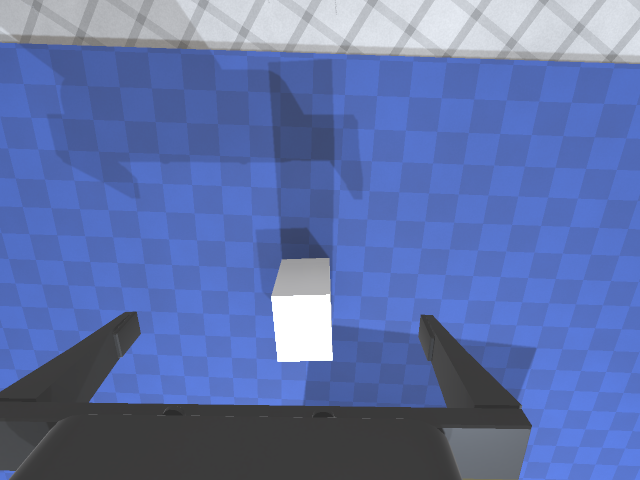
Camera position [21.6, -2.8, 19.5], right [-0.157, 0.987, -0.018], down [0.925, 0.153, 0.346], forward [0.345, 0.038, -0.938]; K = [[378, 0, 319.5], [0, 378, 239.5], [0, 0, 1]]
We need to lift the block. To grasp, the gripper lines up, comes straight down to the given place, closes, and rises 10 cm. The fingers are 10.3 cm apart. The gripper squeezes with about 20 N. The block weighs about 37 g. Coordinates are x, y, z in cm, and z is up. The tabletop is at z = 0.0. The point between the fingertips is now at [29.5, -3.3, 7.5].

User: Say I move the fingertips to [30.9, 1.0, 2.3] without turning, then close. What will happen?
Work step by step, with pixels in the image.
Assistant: Open fingertips: [270, 301] and [470, 303]
Their height above the table: 2.3 cm
Way in: clear.
The fingers overlap it by 2.0 cm from their tips.
Width at the pads: 2.7 cm
Once gripped, the pads press on it about 5° from head-on.
Weight: about 37 g
Center of mass: [305, 306], 0.3 cm horizontally from the middle of where it's gripped
The pads can hold that.
Answer: It's held firmly, and lifts cleanly.

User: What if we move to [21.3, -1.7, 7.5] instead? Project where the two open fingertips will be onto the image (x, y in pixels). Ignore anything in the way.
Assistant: [192, 95] and [543, 95]

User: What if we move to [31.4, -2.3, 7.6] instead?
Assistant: [165, 368] and [432, 371]

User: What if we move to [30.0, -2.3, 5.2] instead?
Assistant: [186, 305] and [425, 307]

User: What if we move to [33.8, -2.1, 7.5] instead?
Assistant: [170, 415] and [422, 419]

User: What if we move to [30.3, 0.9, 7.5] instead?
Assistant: [251, 356] and [523, 359]

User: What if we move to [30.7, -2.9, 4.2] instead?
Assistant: [180, 305] and [403, 307]
